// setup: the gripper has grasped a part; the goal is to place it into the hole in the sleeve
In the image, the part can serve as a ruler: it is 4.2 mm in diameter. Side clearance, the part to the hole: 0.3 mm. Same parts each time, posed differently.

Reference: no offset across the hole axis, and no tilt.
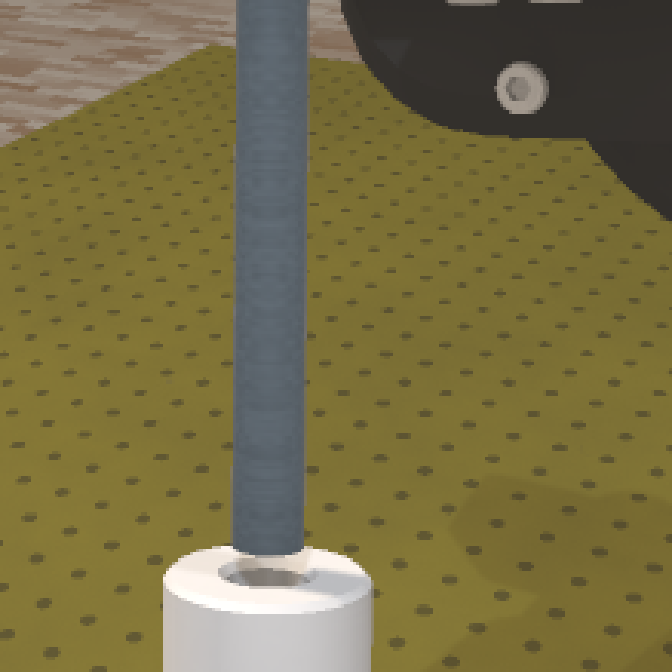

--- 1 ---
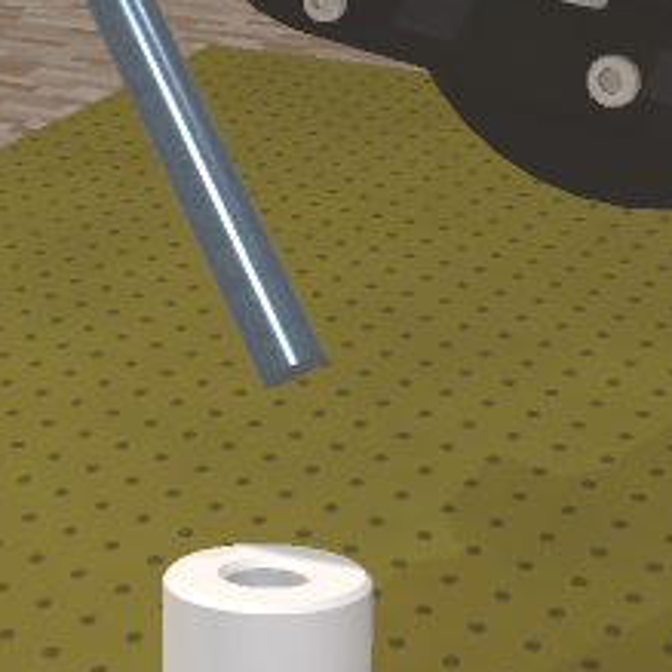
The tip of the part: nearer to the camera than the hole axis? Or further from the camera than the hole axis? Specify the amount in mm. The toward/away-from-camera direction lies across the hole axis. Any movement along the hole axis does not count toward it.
2 mm further

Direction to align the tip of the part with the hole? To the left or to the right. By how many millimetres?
1 mm left

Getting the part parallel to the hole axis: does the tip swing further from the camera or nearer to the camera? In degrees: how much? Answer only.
23° further

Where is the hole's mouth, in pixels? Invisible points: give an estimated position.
(267, 572)

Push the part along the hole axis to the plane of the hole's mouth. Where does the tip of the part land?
(293, 563)

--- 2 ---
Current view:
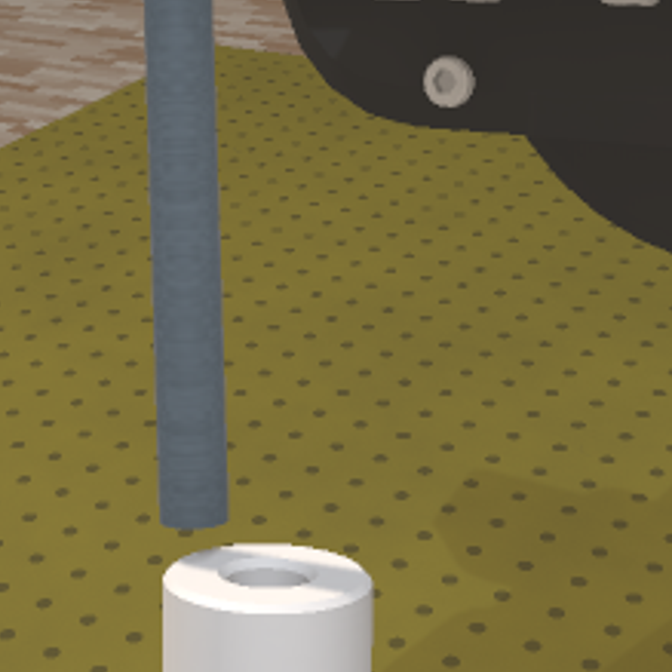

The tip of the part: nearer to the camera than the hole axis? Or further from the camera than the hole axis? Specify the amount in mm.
3 mm further

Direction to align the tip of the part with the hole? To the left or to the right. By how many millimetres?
4 mm right

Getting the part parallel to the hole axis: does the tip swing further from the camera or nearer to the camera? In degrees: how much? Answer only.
1° further

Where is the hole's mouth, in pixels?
(267, 572)

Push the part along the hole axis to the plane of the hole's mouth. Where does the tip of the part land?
(193, 555)

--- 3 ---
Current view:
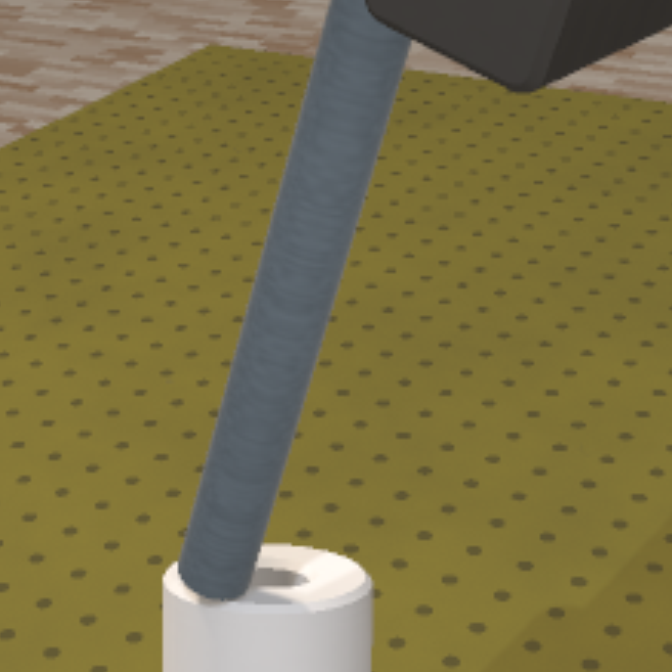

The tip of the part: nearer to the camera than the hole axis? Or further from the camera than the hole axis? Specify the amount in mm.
4 mm nearer

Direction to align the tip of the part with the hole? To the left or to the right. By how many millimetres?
3 mm right

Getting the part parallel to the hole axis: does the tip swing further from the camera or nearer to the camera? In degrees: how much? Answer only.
26° nearer

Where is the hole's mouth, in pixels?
(267, 572)

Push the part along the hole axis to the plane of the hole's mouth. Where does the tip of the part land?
(214, 593)

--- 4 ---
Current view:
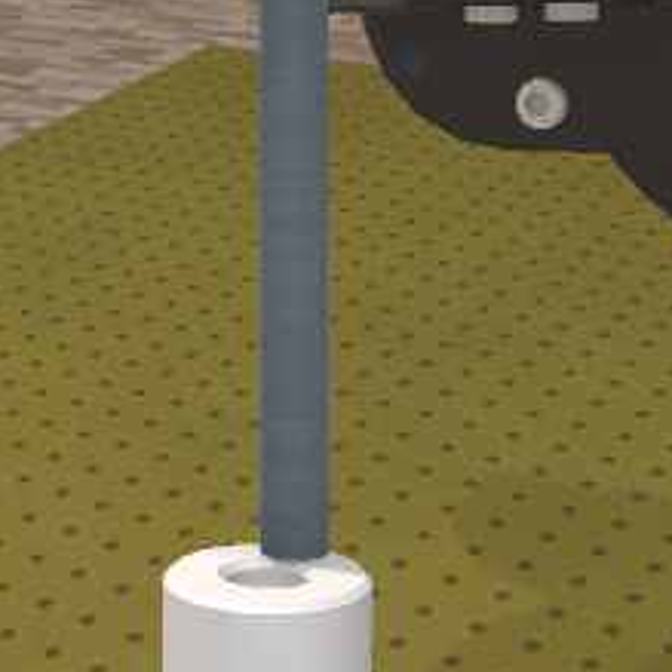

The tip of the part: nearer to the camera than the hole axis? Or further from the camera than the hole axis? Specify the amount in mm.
4 mm further

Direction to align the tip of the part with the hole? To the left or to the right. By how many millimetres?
2 mm left

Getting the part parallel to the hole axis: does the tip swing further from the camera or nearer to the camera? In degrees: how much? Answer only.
0°

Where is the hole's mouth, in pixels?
(267, 572)

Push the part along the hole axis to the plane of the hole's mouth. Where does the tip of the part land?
(294, 553)
